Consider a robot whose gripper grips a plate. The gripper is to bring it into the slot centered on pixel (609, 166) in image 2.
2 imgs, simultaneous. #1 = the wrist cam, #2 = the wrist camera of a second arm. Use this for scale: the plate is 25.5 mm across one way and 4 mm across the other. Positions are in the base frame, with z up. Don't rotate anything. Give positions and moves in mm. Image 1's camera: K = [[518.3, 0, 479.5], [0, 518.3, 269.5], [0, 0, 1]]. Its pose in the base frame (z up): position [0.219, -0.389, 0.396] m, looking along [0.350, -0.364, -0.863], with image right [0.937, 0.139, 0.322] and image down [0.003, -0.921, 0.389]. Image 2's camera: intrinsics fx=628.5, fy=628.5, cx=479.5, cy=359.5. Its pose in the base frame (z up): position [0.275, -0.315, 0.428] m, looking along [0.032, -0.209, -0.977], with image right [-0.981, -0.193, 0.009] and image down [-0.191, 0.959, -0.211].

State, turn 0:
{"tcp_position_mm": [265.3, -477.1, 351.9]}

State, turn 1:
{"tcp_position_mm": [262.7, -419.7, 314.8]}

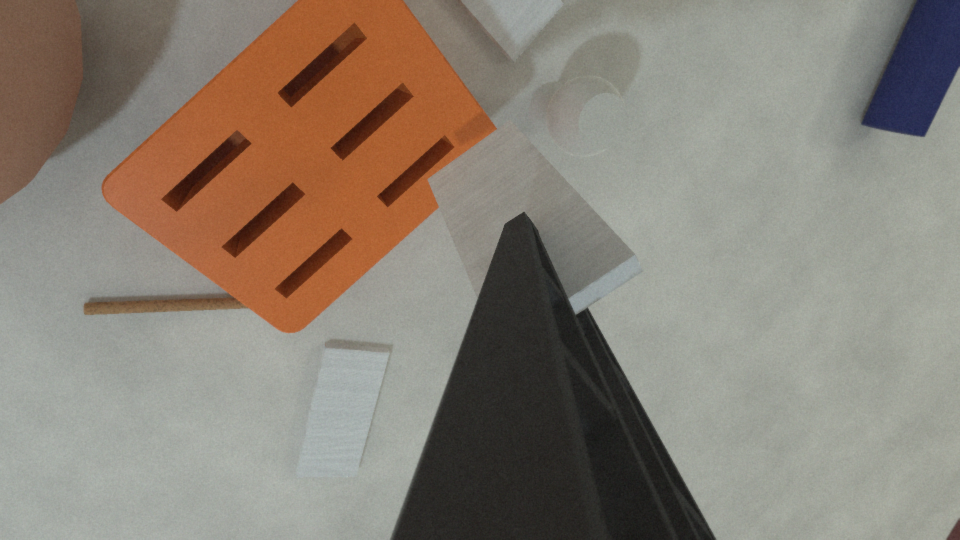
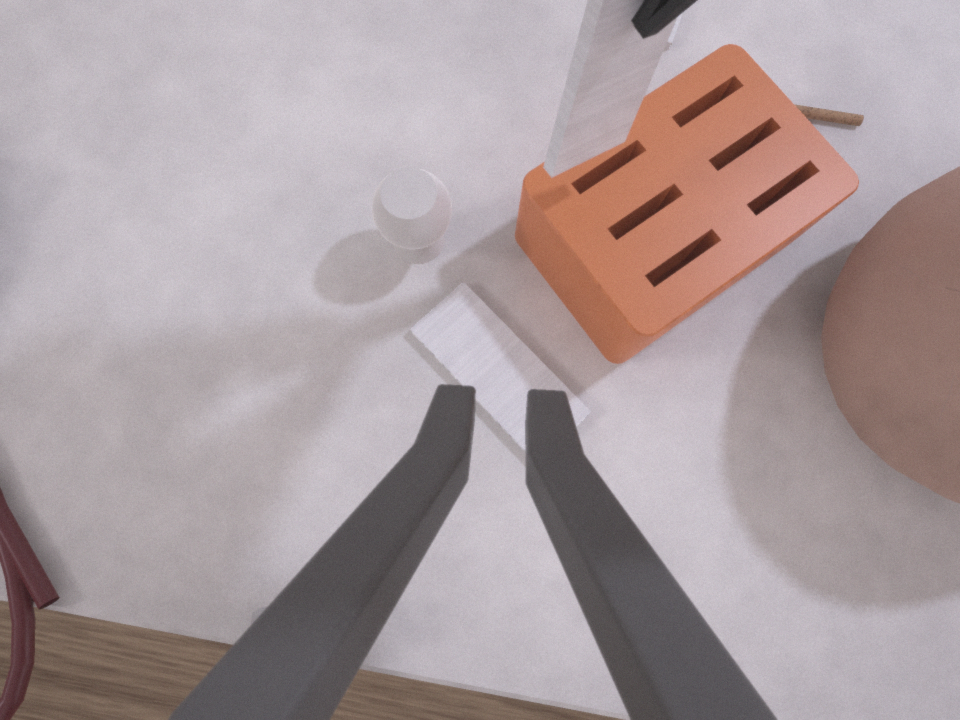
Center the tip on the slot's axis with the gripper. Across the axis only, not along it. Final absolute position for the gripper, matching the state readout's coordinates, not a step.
[253.2, -428.8, 314.8]
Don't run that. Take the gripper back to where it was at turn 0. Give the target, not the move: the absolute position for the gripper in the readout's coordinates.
[265.3, -477.1, 351.9]
